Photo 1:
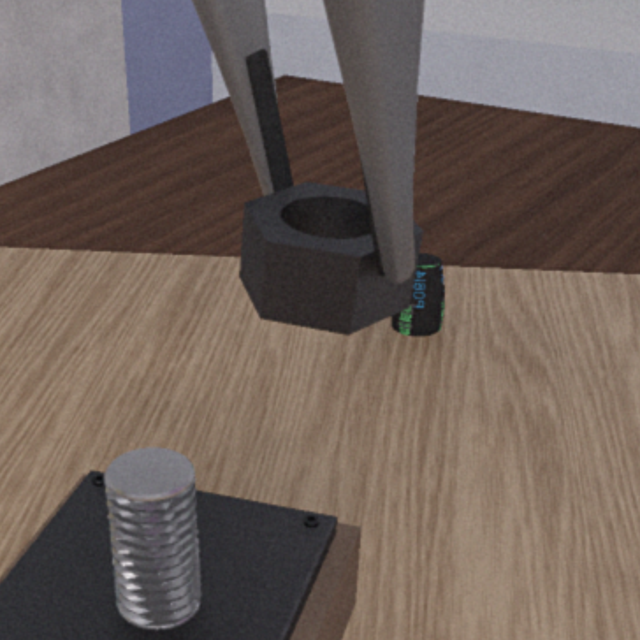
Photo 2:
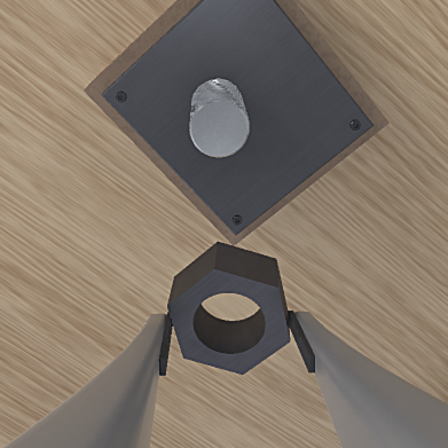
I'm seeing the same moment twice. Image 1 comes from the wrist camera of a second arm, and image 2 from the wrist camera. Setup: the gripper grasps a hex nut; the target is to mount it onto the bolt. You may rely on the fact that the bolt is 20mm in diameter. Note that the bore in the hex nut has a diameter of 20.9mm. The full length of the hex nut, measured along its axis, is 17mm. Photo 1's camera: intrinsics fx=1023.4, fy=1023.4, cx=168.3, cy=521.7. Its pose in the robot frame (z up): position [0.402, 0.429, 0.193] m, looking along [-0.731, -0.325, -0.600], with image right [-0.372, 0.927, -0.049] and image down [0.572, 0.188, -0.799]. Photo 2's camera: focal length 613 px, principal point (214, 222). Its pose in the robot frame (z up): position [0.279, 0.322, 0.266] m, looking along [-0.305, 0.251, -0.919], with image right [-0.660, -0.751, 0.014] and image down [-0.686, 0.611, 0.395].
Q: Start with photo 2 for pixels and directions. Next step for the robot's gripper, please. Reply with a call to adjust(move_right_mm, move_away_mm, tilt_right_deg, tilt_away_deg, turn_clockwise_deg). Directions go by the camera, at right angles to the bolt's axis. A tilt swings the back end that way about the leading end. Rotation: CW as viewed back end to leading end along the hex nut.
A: adjust(0.4, -44.5, 5, -2, 0)
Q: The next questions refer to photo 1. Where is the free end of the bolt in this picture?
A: (149, 470)
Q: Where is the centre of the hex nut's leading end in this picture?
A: (322, 293)
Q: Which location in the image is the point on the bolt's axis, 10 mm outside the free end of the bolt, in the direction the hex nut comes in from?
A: (146, 430)
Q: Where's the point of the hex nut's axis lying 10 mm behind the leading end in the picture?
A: (327, 249)
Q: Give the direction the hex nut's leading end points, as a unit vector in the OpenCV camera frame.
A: [-0.02, 0.77, 0.64]
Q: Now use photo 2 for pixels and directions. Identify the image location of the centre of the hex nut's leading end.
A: (231, 292)
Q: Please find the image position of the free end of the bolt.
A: (219, 129)
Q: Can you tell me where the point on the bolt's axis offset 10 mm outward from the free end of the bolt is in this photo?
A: (220, 137)
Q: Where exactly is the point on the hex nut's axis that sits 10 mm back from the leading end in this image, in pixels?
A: (230, 310)
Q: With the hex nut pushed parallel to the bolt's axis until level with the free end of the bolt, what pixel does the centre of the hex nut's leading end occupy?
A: (228, 252)
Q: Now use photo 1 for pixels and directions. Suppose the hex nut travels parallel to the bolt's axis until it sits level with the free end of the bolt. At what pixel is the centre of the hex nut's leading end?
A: (317, 407)
